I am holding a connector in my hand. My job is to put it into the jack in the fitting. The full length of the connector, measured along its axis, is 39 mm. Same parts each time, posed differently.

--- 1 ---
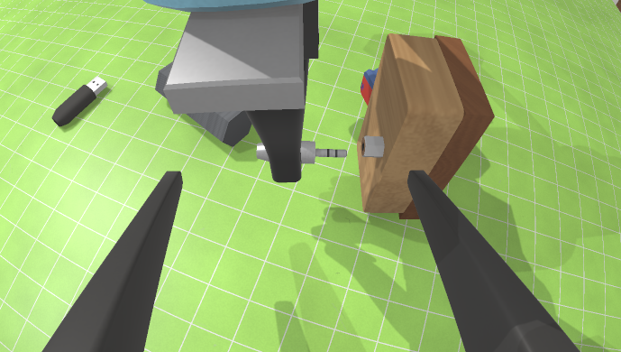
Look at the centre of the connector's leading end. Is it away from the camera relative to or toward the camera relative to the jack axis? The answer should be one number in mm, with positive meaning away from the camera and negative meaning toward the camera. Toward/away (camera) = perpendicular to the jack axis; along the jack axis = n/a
5
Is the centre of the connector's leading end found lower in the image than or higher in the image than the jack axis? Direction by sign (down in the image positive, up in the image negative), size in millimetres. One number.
3
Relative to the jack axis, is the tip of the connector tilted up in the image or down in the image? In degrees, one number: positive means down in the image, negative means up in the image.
0
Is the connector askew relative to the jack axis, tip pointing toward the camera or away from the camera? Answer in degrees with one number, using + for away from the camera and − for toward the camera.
0
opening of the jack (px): [363, 146]
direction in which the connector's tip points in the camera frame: [1.00, 0.03, 0.02]
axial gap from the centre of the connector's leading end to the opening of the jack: 6 mm

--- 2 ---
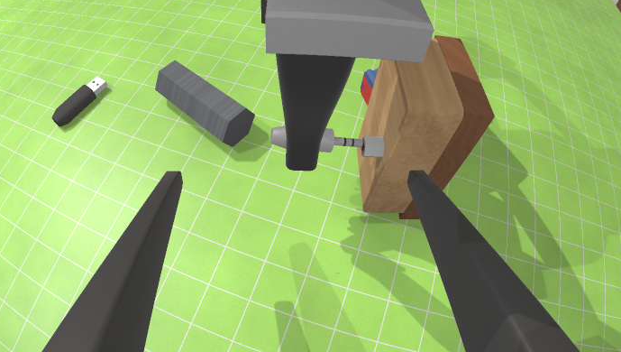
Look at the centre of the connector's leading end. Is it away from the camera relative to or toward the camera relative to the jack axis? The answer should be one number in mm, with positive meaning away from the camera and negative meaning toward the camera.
1
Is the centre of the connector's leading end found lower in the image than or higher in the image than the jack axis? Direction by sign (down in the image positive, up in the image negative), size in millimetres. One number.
-1
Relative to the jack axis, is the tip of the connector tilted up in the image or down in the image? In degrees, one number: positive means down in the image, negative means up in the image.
3
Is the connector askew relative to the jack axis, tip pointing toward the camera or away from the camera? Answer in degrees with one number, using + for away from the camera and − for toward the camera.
10
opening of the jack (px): [363, 146]
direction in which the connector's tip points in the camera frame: [0.98, 0.07, 0.19]
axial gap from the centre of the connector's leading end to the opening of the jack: 0 mm

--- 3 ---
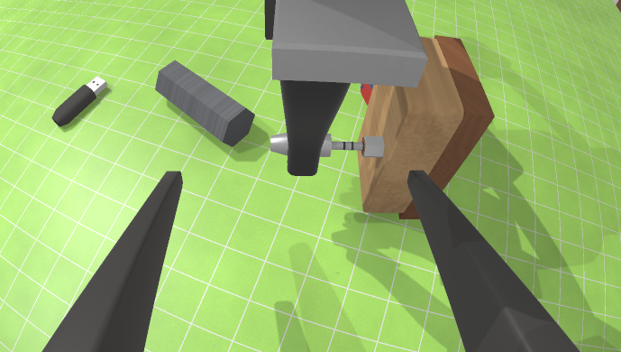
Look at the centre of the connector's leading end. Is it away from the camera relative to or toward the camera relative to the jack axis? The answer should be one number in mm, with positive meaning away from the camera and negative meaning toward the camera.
0
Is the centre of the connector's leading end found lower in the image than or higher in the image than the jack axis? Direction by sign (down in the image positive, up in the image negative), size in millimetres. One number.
0
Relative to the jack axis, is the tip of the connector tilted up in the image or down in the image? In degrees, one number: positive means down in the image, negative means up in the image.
0
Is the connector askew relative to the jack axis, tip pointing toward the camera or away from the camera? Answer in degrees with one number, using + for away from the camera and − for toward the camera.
0
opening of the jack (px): [363, 146]
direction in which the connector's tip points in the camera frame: [1.00, 0.03, 0.02]
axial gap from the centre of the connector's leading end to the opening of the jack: 0 mm

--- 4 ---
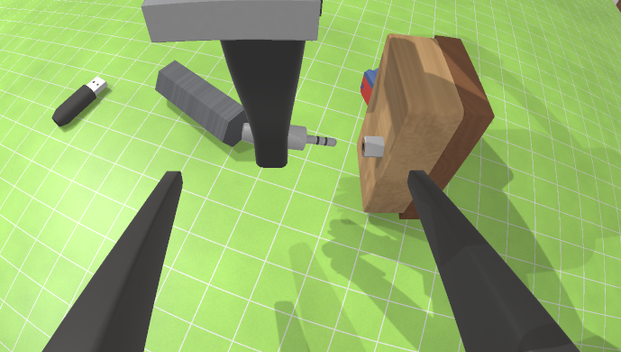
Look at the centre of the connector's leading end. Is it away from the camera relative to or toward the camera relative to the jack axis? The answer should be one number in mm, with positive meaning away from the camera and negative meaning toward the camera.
0
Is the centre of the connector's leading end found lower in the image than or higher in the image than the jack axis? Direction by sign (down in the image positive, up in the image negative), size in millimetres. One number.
-1
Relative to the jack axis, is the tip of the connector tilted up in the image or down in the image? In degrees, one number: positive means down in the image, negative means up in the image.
5
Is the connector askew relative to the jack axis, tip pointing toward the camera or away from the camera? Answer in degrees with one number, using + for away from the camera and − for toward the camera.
13
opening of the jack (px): [363, 146]
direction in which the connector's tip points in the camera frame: [0.96, 0.10, 0.25]
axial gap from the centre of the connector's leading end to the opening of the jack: 12 mm

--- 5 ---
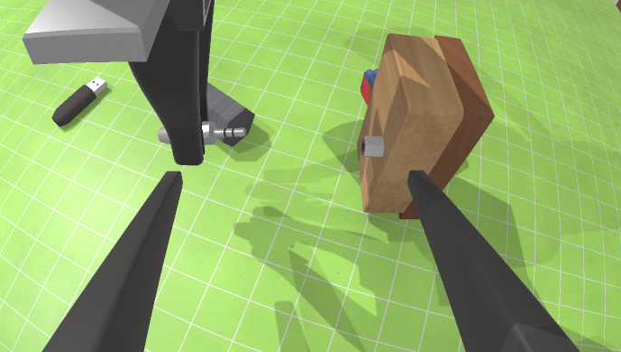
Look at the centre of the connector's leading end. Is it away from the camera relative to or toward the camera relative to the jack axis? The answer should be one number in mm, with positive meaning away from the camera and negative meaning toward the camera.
-4
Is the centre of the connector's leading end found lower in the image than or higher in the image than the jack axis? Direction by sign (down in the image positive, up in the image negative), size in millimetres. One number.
-4
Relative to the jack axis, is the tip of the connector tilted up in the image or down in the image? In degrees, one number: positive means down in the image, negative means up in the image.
-3
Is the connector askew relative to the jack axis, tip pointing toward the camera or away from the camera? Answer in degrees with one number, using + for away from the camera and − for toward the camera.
-11
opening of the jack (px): [363, 146]
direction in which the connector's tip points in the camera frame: [0.99, 0.00, -0.17]
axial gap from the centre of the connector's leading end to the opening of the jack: 49 mm

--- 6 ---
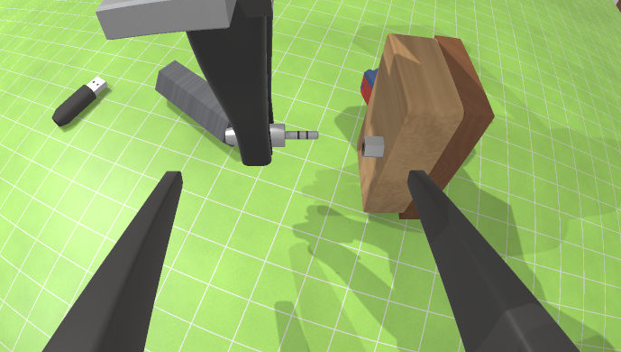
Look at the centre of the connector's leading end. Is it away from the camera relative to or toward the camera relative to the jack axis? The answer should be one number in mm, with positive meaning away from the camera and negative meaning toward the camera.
1
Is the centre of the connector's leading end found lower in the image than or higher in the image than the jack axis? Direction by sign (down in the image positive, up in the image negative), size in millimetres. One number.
-4
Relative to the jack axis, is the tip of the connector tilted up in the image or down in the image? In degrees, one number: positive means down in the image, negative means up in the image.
-2
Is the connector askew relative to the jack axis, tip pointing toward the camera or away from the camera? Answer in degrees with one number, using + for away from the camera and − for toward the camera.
-3
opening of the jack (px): [363, 146]
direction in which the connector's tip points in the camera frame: [1.00, -0.01, -0.04]
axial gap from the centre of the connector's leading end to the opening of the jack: 19 mm
